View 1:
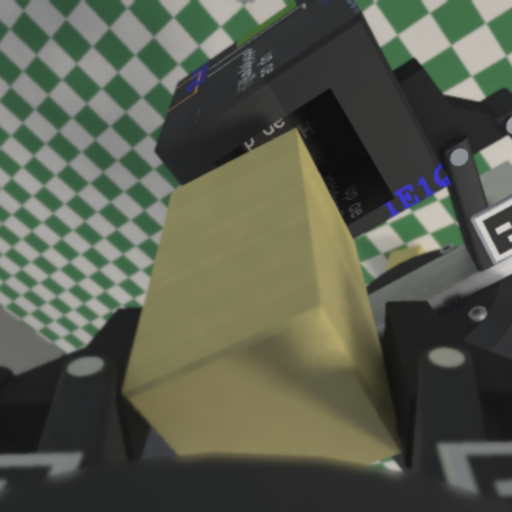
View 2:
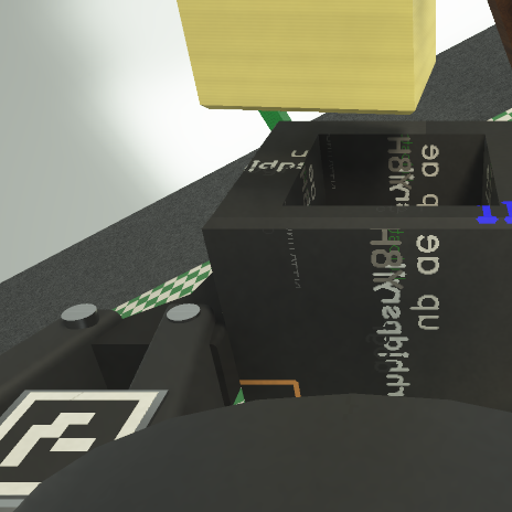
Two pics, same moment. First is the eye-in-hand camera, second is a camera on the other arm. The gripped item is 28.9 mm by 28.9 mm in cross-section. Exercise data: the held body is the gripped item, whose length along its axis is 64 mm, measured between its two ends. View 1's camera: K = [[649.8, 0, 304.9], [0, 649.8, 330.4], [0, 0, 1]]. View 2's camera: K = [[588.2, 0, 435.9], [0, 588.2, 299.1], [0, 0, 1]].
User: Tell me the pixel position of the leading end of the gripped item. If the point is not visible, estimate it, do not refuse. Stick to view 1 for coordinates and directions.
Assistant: (266, 215)

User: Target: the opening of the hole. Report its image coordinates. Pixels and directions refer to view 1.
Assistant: (306, 180)

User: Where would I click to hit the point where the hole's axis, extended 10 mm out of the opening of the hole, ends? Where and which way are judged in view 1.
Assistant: (309, 199)

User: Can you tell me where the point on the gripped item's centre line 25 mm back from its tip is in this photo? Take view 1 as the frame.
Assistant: (267, 276)

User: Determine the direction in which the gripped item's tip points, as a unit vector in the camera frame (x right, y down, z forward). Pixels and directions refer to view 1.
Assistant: [-0.06, -0.59, 0.80]

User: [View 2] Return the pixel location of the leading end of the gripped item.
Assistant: (332, 85)

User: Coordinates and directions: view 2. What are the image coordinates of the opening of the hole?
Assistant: (397, 165)

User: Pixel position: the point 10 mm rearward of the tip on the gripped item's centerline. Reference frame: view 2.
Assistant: (325, 13)

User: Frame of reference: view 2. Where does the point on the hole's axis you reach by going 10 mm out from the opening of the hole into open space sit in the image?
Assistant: (394, 101)

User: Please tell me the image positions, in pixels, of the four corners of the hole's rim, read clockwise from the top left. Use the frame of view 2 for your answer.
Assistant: (318, 133), (484, 133), (499, 205), (282, 205)

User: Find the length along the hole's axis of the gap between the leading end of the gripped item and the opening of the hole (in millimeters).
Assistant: 12

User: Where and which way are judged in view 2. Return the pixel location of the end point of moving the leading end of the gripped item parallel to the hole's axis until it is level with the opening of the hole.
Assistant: (339, 158)

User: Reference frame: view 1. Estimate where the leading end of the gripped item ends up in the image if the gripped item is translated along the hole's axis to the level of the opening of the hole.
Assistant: (265, 193)

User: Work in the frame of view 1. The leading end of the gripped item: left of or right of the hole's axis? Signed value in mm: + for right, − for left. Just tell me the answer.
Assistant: -10

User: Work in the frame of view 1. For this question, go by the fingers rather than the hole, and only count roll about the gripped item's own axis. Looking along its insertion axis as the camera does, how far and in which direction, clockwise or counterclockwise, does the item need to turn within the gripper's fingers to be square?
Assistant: It needs to turn 25° clockwise in the fingers.

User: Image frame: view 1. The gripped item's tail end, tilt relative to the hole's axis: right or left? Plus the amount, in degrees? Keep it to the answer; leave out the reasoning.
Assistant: 0°

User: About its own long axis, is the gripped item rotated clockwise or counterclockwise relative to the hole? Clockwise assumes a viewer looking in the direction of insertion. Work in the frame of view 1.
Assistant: Clockwise

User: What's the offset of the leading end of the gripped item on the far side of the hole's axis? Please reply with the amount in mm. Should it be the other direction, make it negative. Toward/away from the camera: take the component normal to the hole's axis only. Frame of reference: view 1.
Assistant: 2

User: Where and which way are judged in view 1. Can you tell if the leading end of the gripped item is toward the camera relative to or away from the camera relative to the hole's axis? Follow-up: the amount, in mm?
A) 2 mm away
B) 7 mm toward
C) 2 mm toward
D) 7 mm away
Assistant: A

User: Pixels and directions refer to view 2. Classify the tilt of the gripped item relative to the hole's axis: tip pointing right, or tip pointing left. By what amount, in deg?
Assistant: 0°
